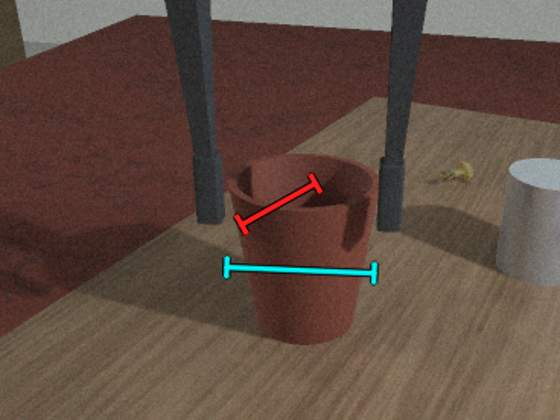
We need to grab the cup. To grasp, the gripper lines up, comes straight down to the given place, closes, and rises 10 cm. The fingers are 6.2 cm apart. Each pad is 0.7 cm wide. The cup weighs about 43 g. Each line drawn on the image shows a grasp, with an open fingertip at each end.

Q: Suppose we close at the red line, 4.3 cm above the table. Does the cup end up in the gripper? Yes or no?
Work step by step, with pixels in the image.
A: Open fingertips: [241, 224] and [315, 183]
Way in: a finger hits the cup at [240, 172].
Answer: No
